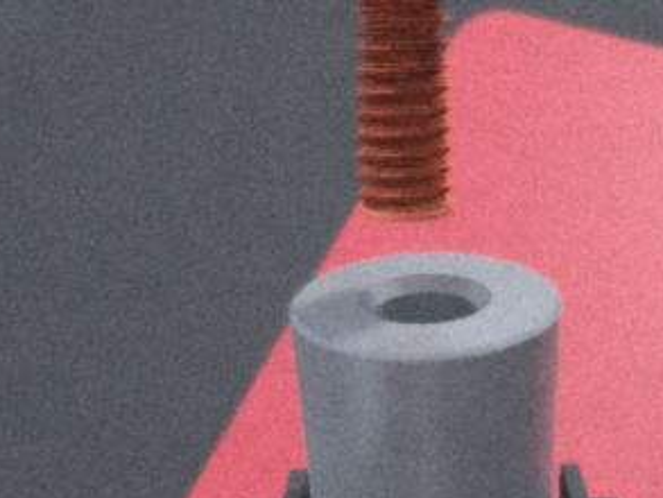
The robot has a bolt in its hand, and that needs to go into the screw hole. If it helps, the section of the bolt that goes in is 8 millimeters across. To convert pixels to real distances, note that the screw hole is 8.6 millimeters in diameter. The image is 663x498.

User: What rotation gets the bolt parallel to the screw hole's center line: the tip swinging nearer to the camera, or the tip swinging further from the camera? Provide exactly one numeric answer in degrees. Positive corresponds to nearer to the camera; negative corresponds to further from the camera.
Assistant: -6
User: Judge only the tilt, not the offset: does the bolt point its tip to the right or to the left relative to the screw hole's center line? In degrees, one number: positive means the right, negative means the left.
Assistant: -1
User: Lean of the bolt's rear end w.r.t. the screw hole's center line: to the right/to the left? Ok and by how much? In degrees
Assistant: Right, 1°
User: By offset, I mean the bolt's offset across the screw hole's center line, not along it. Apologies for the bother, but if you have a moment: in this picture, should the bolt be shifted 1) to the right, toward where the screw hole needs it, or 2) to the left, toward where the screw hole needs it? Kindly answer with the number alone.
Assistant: 1
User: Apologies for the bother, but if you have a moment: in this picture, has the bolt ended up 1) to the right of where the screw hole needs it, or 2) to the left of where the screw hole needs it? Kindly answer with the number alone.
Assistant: 2
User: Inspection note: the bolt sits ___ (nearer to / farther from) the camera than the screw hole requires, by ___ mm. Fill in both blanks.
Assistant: Farther from, 3 mm
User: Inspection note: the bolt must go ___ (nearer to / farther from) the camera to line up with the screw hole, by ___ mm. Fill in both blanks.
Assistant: Nearer to, 3 mm
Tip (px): (406, 212)
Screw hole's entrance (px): (425, 297)
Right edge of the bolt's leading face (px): (453, 212)
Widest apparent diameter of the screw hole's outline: 104 px
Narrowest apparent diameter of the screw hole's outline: 39 px
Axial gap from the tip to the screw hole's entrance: 6 mm
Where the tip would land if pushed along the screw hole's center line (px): (409, 286)
